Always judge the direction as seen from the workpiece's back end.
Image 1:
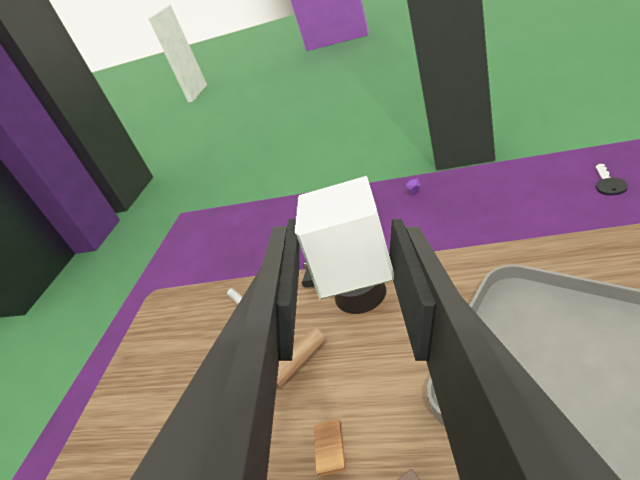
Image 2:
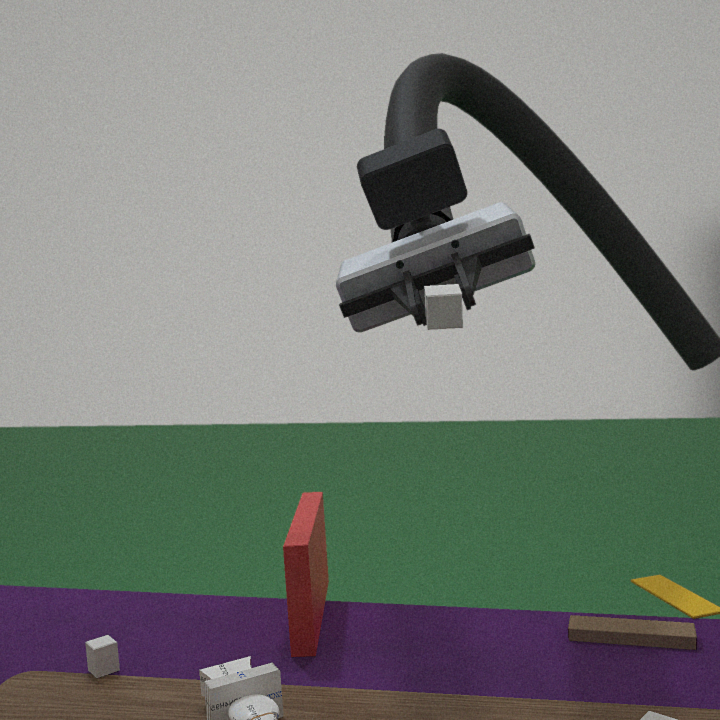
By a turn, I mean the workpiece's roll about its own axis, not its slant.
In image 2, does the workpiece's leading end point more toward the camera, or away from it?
toward
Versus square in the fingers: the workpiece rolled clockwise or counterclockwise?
counterclockwise
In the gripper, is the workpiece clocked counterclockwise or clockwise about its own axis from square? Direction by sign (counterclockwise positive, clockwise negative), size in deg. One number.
+17
